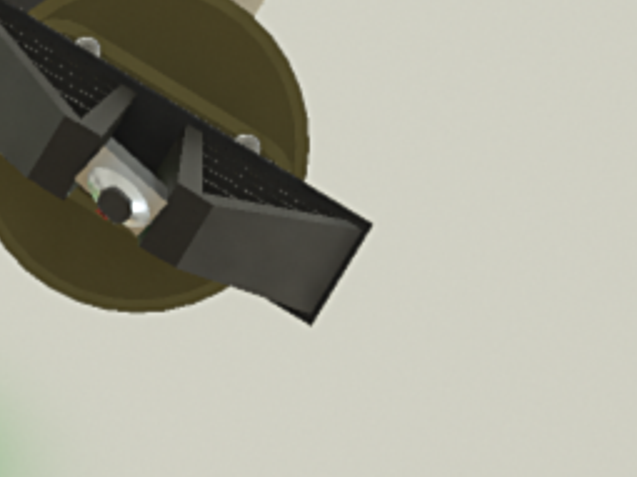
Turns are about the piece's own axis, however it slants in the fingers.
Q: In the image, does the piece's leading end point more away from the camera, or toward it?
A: Toward
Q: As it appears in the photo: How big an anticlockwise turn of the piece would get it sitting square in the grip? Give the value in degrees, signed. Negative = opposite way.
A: 11
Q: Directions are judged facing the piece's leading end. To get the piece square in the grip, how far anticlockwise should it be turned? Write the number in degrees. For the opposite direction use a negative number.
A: 11
